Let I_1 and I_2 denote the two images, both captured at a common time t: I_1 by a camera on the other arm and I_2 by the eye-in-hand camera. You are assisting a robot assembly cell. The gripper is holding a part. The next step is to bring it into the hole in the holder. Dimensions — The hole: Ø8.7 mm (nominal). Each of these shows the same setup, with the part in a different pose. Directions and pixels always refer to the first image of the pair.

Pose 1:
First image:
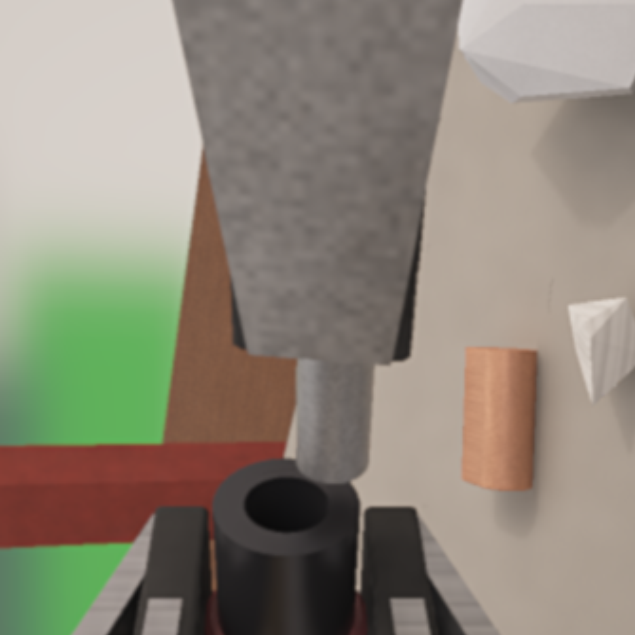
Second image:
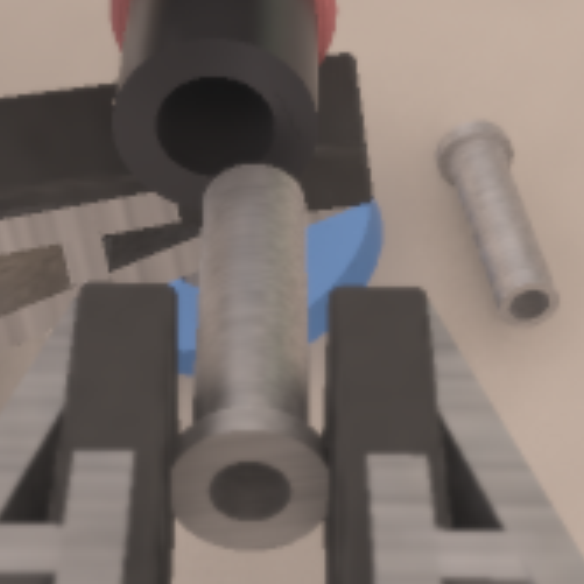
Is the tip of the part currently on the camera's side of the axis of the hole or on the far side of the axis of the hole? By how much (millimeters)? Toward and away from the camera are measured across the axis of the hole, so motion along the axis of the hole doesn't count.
2.4 mm to the far side

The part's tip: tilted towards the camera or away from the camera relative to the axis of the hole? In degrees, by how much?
1° towards
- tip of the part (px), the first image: (332, 460)
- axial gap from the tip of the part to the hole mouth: 3.8 mm

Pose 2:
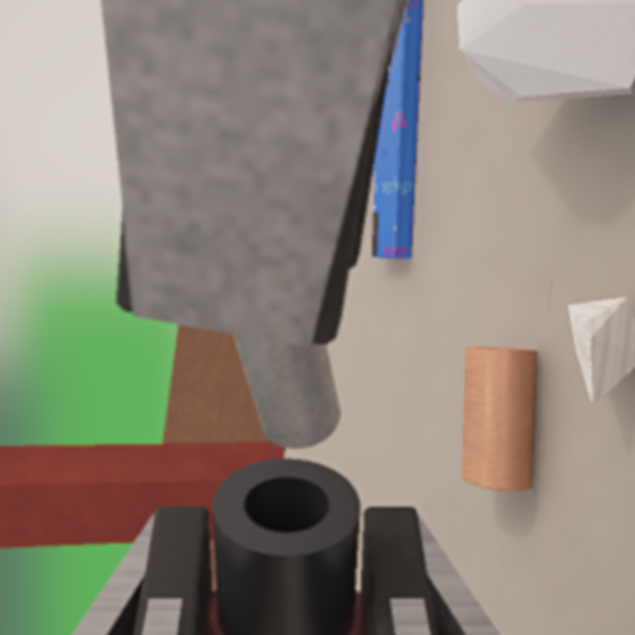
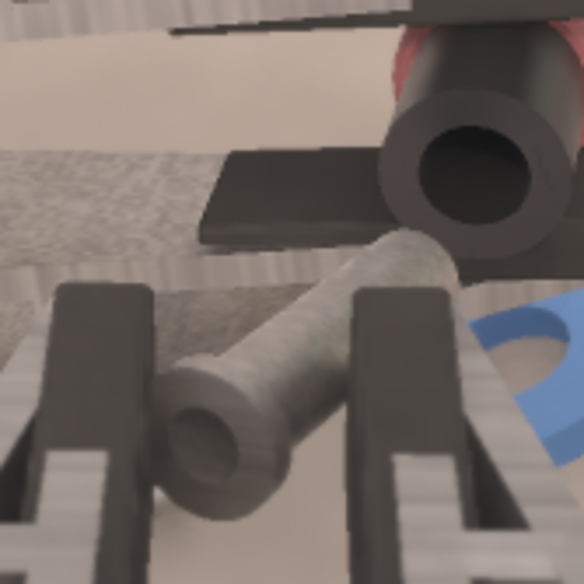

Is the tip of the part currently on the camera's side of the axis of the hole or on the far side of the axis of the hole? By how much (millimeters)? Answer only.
2.9 mm to the camera's side

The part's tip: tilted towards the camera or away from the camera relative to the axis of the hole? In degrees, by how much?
16° away
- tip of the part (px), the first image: (301, 416)
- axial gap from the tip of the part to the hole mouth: 13.0 mm

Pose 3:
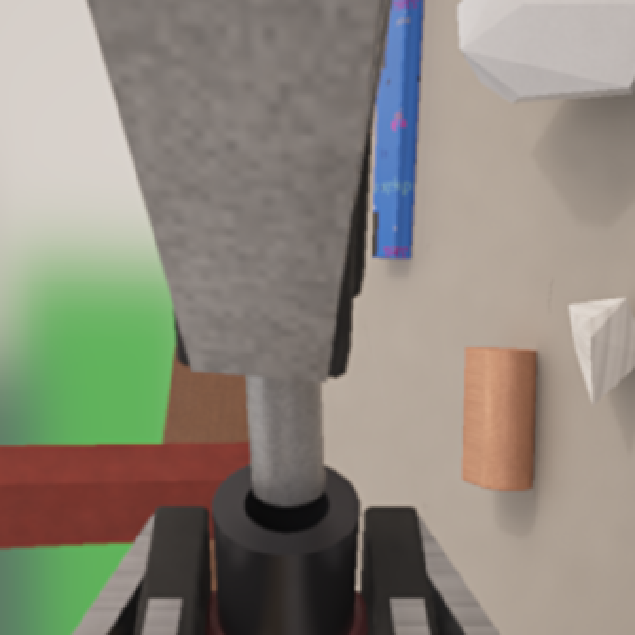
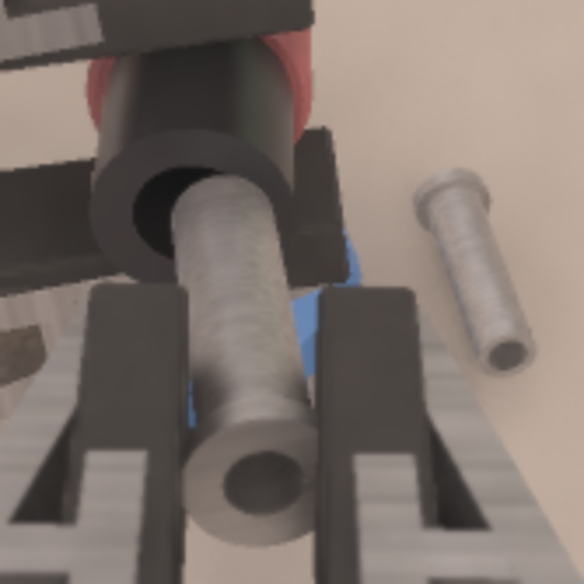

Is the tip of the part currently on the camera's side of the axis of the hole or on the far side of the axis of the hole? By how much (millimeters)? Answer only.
2.2 mm to the far side

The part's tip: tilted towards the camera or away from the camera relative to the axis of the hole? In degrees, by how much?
7° towards
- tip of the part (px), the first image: (289, 485)
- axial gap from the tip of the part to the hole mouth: 0.6 mm

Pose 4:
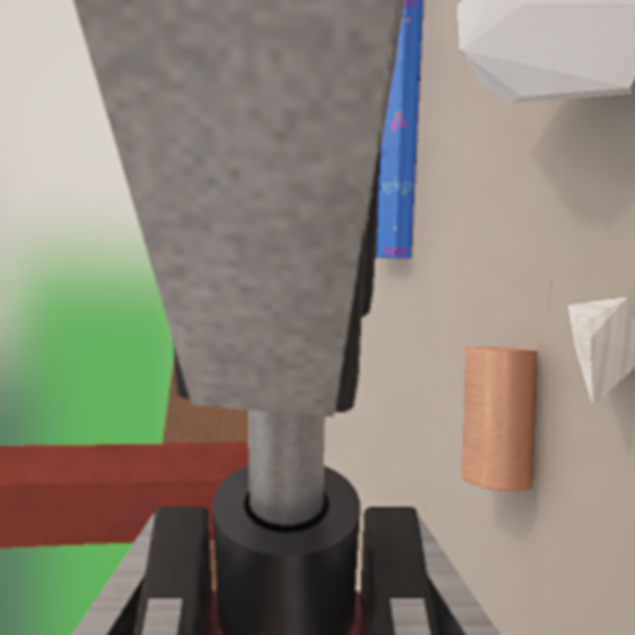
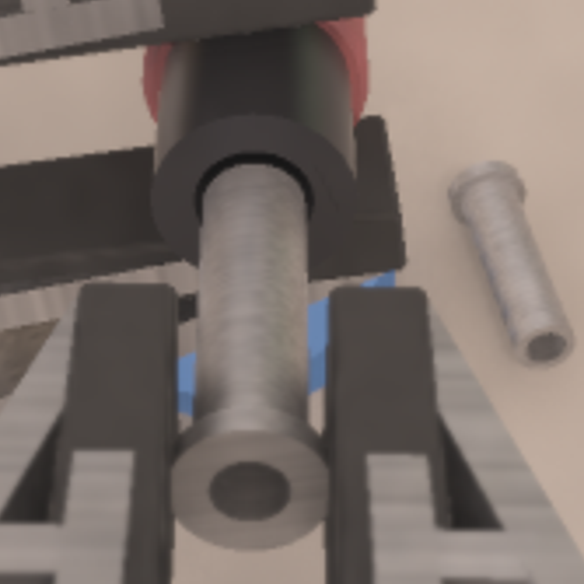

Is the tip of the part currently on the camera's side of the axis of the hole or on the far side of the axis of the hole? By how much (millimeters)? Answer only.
0.0 mm

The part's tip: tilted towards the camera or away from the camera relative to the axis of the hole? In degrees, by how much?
0°
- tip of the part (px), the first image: (286, 499)
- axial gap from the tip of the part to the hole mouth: 0.6 mm
